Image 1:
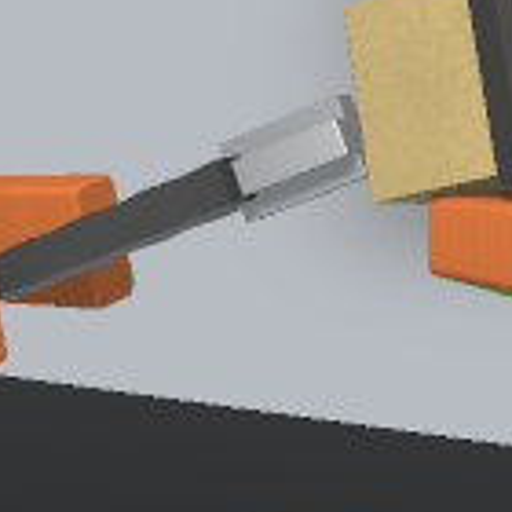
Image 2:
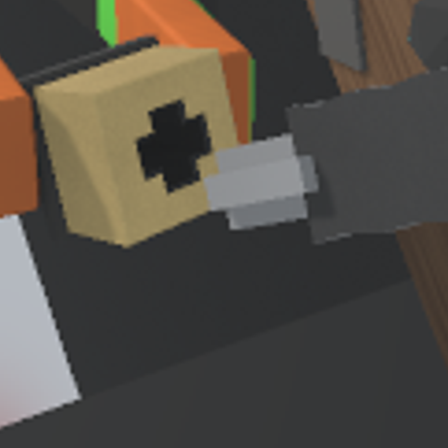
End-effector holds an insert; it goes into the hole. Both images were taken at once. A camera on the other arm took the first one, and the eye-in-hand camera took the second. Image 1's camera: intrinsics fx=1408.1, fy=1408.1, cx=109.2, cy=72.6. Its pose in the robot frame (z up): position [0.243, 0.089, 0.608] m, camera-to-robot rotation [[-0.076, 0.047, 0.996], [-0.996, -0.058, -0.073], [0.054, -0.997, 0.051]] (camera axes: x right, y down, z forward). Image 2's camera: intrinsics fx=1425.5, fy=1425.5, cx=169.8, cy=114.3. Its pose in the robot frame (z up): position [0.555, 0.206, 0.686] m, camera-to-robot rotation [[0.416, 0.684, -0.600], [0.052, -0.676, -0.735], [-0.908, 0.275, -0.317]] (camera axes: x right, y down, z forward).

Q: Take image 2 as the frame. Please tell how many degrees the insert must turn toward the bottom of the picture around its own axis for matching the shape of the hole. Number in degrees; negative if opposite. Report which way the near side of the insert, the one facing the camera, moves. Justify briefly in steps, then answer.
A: Across its tip, its midline runs from (227, 151) to (242, 226)
Matched to the hole, that would run from (221, 153) to (247, 224)
So it's rolled about 11° toward the top of the picture
Answer: 11

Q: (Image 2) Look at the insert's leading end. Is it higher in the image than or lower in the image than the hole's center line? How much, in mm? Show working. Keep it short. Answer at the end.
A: Tip at (234, 188), hole at (174, 146)
Gap along the axis ≈ 14.0 mm
Pushed straight in, it lands at (181, 179)
Its miss has a component of 31.5 px toward the bottom of the picture
Scale that way ≈ 6.27 px/mm
Offset = 31.5 / 6.27 = 5.0 mm
Answer: 5.0 mm lower

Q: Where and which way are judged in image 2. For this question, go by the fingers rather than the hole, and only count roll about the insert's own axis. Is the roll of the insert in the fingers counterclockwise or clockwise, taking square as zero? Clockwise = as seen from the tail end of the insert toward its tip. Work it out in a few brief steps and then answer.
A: Across its tip, its midline runs from (227, 151) to (242, 226)
Square in the fingers, that would run from (230, 151) to (238, 226)
So it's rolled about 7° counterclockwise
Answer: counterclockwise

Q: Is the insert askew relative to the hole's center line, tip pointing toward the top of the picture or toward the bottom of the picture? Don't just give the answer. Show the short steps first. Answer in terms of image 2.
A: Tip at (234, 188)
30 mm back along its center line: (381, 158)
If it were straight, that would be at (369, 213)
The difference has a component of 55.7 px toward the top of the picture
At about 7.38 px/mm, that's 55.7 / 7.38 = 7.5 mm
Its tail end leans asin(7.5 / 30) = 14° that way, so its tip points toward the bottom of the picture
Answer: down

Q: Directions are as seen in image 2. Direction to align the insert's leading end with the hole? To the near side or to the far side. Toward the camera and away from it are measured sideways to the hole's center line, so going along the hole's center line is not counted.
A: near side

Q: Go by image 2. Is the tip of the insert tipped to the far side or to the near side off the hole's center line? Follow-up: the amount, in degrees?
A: 3 degrees to the near side
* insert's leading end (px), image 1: (358, 133)
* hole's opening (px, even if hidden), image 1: (416, 109)
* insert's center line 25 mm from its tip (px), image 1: (214, 192)
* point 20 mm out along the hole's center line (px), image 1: (300, 141)
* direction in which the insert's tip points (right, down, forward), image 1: [0.77, -0.37, -0.52]
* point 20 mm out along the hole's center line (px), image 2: (252, 157)
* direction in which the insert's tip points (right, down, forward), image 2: [-0.64, 0.18, 0.75]
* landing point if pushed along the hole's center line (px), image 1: (441, 111)
